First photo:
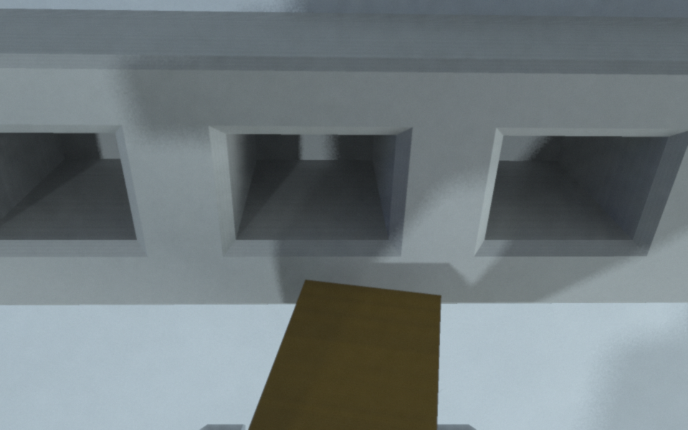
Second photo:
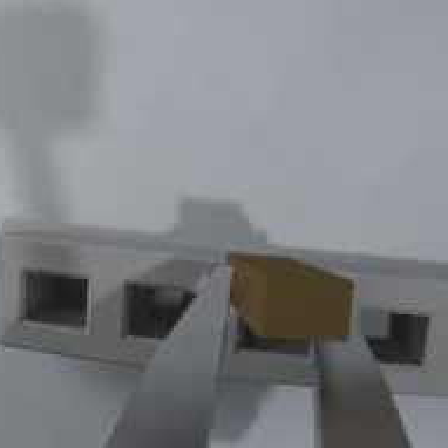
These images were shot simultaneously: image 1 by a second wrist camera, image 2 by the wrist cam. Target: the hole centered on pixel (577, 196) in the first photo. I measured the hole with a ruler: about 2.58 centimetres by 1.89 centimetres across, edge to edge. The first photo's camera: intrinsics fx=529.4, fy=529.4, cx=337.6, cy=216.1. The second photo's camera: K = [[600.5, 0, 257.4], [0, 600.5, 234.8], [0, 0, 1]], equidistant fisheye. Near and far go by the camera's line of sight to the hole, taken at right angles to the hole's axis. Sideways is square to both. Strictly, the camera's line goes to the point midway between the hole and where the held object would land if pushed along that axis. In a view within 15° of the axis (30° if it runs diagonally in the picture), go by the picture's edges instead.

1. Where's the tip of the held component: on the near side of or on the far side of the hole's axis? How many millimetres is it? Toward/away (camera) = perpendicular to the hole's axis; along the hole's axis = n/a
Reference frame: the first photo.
2 mm to the far side

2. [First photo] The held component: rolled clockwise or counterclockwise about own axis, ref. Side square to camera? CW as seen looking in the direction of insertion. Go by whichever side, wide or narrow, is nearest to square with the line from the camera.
counterclockwise

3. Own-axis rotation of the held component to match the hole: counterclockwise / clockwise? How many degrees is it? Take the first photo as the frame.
1.0° clockwise

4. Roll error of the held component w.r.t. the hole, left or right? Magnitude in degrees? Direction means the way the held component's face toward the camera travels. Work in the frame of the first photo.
1.0° left

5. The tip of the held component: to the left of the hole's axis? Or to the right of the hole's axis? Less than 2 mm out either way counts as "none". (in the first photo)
left

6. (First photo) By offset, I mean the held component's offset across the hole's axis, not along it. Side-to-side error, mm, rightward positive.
-38 mm

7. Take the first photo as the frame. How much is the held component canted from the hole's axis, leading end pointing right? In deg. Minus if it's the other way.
11.6

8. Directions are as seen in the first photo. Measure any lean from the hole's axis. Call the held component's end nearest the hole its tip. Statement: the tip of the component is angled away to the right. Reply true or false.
true

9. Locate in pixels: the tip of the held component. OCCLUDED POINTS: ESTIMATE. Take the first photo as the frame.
(370, 319)

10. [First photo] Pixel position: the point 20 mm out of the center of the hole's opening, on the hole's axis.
(643, 270)

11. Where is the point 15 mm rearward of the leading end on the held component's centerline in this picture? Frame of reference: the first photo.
(356, 392)

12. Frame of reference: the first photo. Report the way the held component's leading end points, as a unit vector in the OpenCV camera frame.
[0.18, -0.52, 0.84]

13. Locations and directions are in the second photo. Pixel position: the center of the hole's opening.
(162, 315)

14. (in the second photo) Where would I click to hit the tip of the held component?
(255, 275)

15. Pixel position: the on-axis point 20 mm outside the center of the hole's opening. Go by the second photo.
(150, 327)

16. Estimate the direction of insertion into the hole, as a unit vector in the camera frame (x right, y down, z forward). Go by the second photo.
[0.04, -0.06, 1.00]

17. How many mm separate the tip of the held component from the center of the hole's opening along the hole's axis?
7 mm

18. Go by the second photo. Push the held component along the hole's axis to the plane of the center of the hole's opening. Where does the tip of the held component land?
(256, 273)

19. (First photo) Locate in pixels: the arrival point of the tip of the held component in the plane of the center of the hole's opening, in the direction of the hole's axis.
(367, 293)
